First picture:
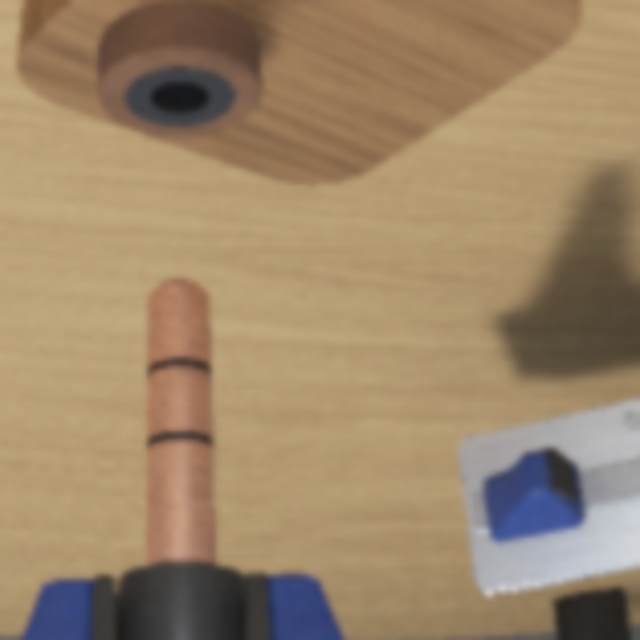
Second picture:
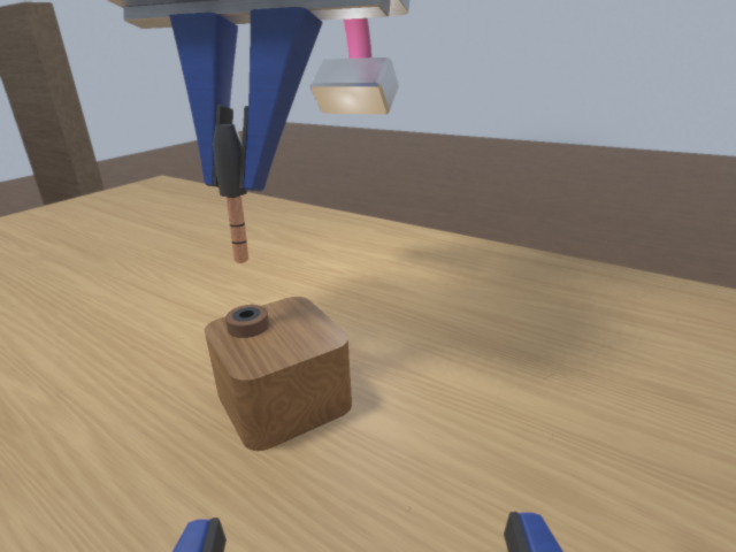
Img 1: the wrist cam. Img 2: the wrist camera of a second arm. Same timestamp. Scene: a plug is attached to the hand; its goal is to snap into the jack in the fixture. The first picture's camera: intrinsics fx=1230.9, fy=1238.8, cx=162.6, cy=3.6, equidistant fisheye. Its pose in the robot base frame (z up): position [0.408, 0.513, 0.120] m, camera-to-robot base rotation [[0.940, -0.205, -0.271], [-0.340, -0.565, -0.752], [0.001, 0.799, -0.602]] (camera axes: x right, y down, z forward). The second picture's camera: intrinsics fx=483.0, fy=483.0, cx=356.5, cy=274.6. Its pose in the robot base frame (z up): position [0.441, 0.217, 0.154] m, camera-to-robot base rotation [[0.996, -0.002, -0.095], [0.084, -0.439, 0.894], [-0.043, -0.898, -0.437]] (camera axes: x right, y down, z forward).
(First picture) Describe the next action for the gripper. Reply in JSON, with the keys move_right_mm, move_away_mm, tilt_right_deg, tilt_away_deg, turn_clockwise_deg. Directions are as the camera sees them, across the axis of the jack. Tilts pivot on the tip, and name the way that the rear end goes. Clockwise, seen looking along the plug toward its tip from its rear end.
{"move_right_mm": 0.3, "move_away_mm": 3.0, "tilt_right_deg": 0, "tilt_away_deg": 3, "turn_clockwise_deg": 0}
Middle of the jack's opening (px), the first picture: (180,97)
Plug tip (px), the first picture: (178,289)
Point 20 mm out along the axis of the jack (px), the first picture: (181,257)
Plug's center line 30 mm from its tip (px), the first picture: (181,577)
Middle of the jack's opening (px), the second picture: (246,314)
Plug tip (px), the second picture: (241,261)
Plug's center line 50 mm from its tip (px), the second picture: (227,143)
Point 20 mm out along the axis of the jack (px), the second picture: (239,274)
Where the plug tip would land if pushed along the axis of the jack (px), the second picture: (249,310)
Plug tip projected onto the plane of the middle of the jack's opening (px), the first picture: (177,83)
